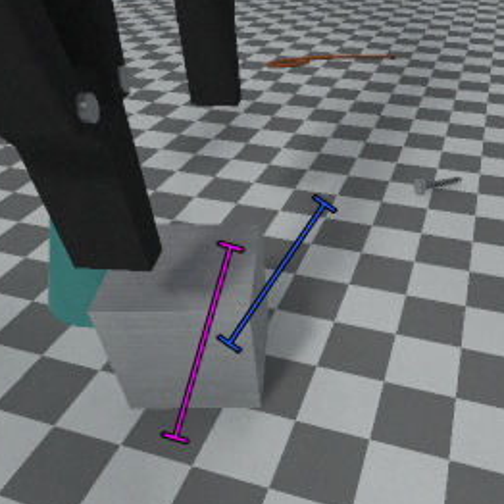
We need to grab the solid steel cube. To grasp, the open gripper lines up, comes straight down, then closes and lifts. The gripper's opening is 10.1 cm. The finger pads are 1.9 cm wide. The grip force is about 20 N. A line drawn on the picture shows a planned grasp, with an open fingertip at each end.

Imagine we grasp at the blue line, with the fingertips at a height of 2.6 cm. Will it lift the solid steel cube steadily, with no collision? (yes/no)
no
